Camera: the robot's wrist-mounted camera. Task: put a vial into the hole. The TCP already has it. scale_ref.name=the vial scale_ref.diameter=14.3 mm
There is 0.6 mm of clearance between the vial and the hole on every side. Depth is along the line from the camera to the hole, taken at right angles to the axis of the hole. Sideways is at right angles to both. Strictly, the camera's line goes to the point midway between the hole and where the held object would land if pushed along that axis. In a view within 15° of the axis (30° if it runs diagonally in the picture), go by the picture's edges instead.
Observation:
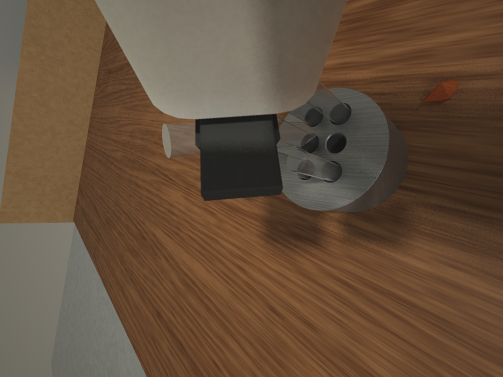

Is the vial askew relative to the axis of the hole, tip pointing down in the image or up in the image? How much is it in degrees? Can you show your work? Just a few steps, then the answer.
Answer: Tip at [315, 133]
50 mm back along its center line: [247, 136]
If it were straight, that would be at [264, 104]
The difference has a component of 36.7 px down in the image
At about 2.1 px/mm, that's 36.7 / 2.1 = 17.5 mm
Its tail end leans asin(17.5 / 50) = 20° that way, so its tip points up in the image
Answer: 20° up
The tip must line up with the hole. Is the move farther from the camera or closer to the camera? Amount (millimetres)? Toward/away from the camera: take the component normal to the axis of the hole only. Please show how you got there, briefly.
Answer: Tip at [315, 133], hole at [335, 143]
Gap along the axis ≈ 42.1 mm
Pushed straight in, it lands at [342, 147]
Its miss has a component of 8.4 px closer to the camera
Scale that way ≈ 1.19 px/mm
Offset = 8.4 / 1.19 = 7.1 mm
Answer: 7.1 mm farther
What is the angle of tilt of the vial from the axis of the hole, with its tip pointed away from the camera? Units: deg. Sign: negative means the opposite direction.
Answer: -5
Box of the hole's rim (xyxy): [326, 133, 345, 152]
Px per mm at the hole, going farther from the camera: 1.2
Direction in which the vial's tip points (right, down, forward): [0.84, -0.16, 0.52]
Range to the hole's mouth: 19.3 cm
